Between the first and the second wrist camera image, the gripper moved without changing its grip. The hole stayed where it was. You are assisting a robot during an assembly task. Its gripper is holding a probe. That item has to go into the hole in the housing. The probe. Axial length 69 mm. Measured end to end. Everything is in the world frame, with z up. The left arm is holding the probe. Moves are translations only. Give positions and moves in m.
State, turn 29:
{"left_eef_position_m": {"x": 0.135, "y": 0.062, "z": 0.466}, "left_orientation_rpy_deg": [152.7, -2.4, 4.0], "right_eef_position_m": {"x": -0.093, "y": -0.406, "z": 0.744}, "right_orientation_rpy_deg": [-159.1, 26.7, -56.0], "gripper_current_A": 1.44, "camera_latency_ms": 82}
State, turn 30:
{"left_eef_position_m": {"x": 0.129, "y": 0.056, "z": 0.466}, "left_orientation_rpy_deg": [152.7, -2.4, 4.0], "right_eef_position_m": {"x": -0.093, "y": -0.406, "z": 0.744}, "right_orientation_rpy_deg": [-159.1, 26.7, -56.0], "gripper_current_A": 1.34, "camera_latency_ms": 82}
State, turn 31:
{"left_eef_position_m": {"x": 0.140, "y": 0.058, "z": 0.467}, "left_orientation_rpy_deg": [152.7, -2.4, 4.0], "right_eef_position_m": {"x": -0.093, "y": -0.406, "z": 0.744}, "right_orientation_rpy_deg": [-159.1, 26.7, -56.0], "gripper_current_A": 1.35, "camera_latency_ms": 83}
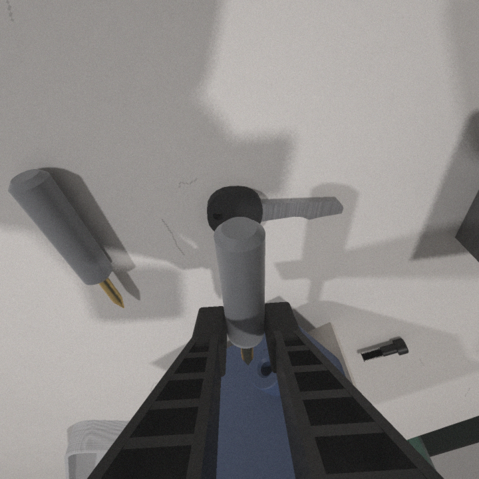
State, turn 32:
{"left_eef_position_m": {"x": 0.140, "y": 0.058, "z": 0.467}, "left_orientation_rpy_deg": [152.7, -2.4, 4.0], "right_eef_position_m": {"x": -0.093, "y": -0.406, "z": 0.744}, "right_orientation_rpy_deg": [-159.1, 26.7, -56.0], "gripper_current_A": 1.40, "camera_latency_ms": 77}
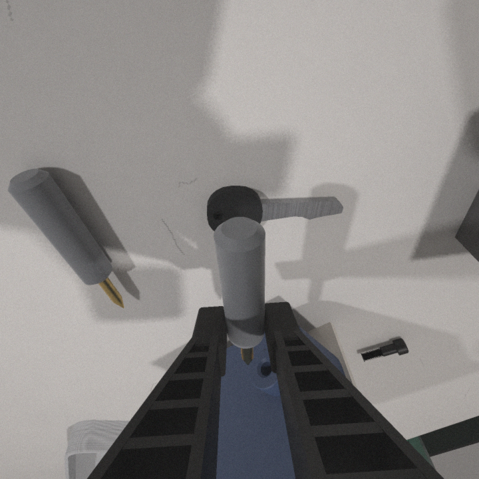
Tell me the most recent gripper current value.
1.40 A
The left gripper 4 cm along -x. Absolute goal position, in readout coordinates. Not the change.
{"x": 0.100, "y": 0.058, "z": 0.467}
